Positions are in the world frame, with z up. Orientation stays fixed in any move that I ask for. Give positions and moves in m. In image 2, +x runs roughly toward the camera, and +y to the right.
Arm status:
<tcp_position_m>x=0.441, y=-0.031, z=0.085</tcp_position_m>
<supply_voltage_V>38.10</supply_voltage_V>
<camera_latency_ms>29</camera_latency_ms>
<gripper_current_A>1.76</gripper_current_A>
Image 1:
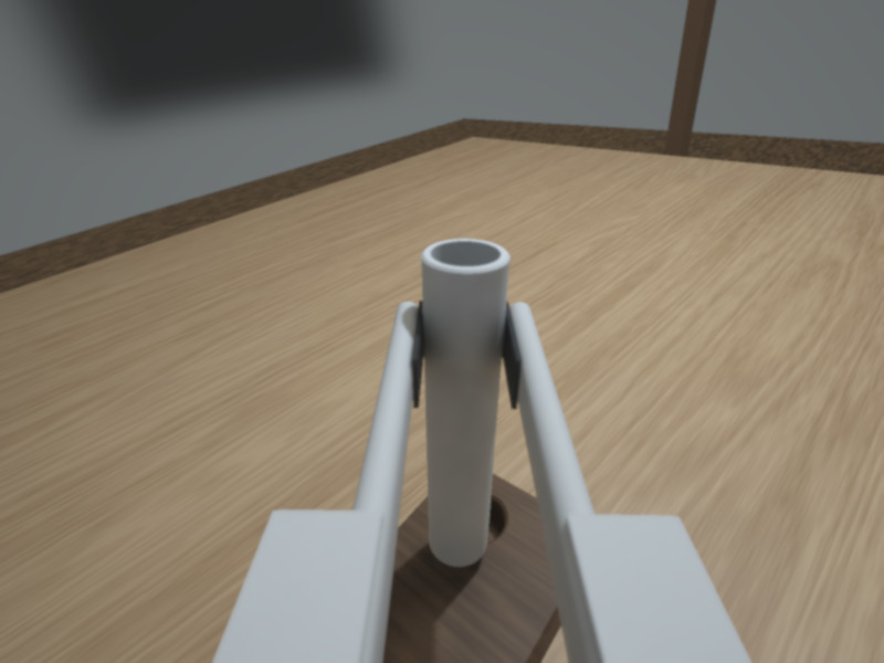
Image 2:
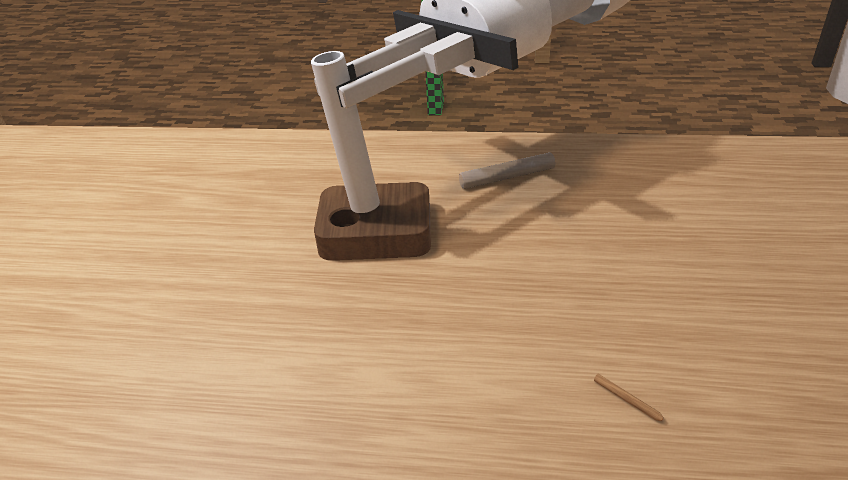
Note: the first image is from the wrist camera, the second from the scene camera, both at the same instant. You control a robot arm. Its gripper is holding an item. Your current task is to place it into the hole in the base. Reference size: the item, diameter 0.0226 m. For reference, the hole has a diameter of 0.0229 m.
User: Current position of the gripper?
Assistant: x=0.441, y=-0.031, z=0.085
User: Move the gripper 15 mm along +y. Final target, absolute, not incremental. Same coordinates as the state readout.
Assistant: x=0.441, y=-0.016, z=0.085
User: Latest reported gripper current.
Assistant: 1.76 A
